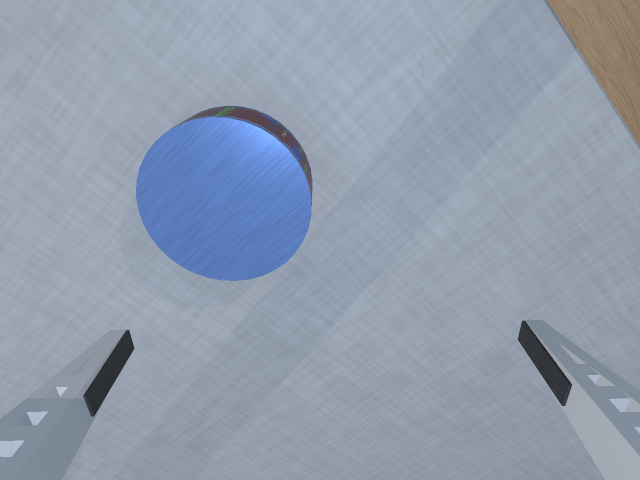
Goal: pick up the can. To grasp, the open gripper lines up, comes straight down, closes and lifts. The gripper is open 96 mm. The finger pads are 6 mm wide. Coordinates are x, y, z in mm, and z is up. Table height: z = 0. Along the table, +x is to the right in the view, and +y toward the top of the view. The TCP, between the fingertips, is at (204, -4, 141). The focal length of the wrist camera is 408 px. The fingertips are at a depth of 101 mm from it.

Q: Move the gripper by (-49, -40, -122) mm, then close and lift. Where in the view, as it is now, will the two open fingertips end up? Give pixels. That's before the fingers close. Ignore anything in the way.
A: (149, 252) and (320, 248)

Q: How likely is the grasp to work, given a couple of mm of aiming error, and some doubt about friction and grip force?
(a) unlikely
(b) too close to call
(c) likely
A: a

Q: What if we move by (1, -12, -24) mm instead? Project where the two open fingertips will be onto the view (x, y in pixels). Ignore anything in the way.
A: (173, 319) and (479, 312)

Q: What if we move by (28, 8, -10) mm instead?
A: (249, 288) and (617, 279)

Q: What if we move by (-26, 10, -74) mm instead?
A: (136, 198) and (376, 192)

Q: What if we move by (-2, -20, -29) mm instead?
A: (172, 328) and (460, 321)
